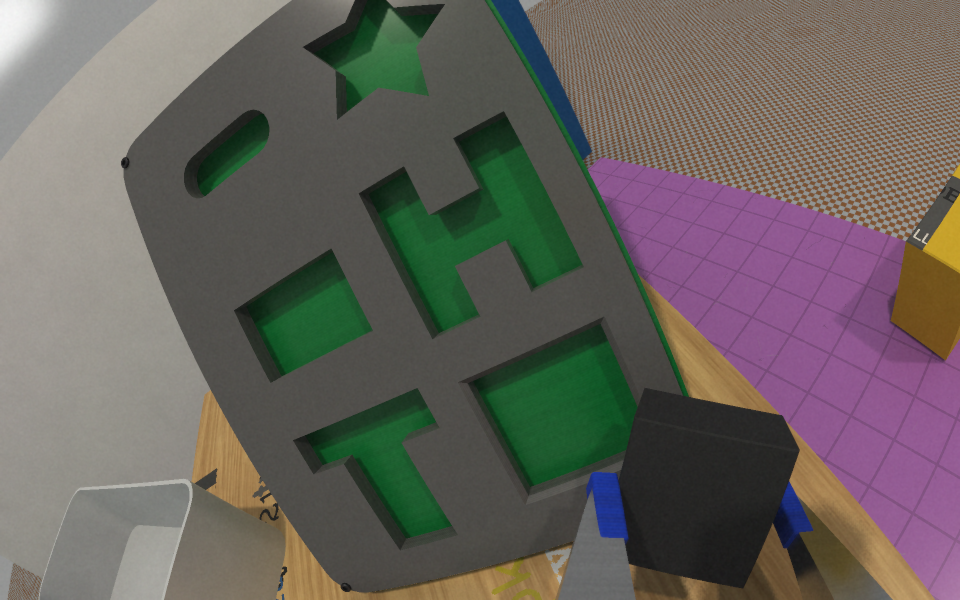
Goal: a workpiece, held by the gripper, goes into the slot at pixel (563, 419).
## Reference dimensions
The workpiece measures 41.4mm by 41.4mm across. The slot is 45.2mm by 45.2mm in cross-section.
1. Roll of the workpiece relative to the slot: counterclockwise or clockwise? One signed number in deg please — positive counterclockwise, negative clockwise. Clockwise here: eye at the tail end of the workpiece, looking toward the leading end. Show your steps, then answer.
Across its leading end, its midline runs from (631, 452) to (759, 479)
Matched to the slot, that would run from (633, 487) to (760, 443)
So it's rolled about 34° clockwise
Final answer: -34
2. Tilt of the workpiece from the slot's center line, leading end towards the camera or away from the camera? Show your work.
If it were straight, the workpiece would be seen about 34° from end-on
It's seen about 25° from end-on
Its tail end leans 34 - 25 = 9° towards the camera, so its leading end points away from the camera
Final answer: away
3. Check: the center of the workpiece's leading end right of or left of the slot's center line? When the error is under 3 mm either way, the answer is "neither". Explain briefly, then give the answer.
Leading end at (696, 467), slot at (563, 419)
Gap along the axis ≈ 15.0 mm
Pushed straight in, it lands at (685, 444)
Its miss has a component of 113.6 px right
Scale that way ≈ 3.18 px/mm
Offset = 113.6 / 3.18 = 35.7 mm
Final answer: right
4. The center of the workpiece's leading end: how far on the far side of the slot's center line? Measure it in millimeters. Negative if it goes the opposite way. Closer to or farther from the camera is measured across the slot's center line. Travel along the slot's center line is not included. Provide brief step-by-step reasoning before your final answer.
Leading end at (696, 467), slot at (563, 419)
Gap along the axis ≈ 15.0 mm
Pushed straight in, it lands at (685, 444)
Its miss has a component of 56.3 px away from the camera
Scale that way ≈ 2.81 px/mm
Offset = 56.3 / 2.81 = 20.0 mm
Final answer: 20.0
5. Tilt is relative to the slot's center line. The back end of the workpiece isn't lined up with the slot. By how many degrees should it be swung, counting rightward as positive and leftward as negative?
+13°
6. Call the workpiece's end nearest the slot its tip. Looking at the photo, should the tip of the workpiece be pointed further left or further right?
It should be pointed further left.
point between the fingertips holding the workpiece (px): (694, 484)
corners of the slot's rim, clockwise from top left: (466, 385), (600, 325), (655, 449), (528, 499)
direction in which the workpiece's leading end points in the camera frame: [0.41, -0.10, 0.91]
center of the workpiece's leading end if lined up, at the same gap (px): (562, 441)
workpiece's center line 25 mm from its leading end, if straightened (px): (717, 515)
